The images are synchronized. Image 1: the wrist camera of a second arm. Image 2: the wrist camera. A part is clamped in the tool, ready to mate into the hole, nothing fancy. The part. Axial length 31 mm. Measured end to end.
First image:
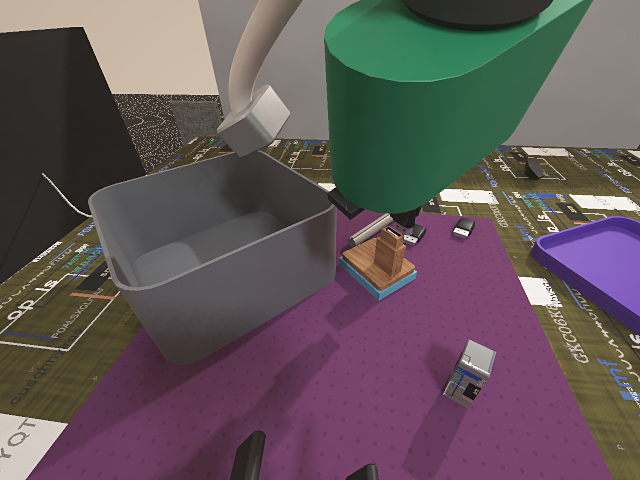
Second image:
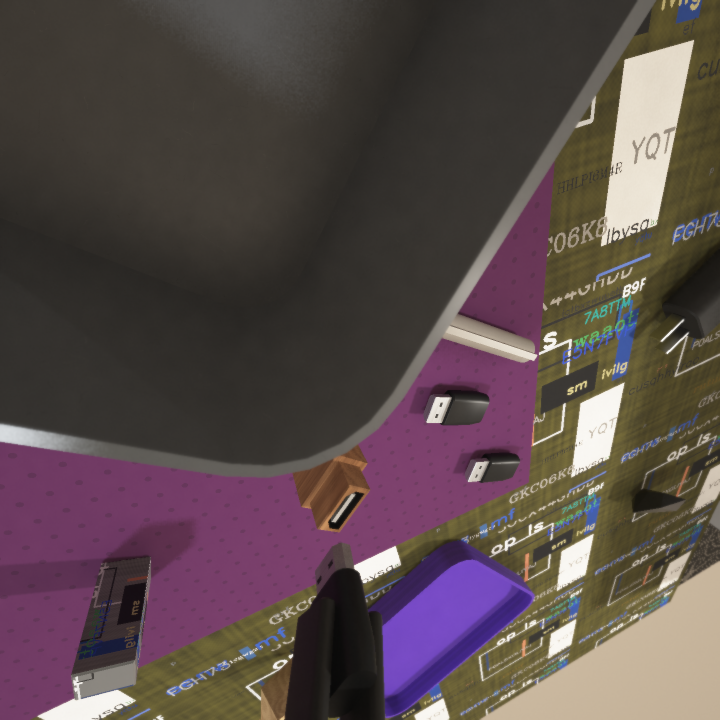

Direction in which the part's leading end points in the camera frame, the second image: [-0.19, -0.38, 0.90]
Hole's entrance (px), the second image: (344, 510)
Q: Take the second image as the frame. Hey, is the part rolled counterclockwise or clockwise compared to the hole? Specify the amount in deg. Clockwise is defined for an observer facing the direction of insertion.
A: 1.9 degrees counterclockwise
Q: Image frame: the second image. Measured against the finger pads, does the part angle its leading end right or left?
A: Left
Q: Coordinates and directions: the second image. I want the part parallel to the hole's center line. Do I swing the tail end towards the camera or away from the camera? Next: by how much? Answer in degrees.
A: 6.7 degrees away
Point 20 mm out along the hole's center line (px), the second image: (368, 575)
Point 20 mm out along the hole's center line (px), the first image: (396, 210)
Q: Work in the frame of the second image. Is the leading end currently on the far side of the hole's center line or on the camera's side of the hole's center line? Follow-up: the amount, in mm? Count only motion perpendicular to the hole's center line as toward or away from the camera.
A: 7 mm to the far side
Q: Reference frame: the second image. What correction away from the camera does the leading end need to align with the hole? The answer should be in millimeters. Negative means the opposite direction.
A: -7
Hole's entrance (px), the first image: (392, 232)
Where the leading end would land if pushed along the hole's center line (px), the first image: (401, 239)
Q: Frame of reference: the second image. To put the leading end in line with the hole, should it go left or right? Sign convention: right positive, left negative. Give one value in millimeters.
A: 8
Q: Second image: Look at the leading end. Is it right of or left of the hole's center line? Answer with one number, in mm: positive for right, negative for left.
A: -8
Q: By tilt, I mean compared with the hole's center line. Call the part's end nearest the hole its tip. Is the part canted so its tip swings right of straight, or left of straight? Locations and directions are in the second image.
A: Right
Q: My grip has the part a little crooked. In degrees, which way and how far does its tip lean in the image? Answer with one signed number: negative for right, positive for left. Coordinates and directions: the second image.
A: -7.3°
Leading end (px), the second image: (330, 559)
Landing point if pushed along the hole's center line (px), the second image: (323, 535)
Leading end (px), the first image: (403, 231)
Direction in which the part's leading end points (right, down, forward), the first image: [0.16, 0.69, 0.70]
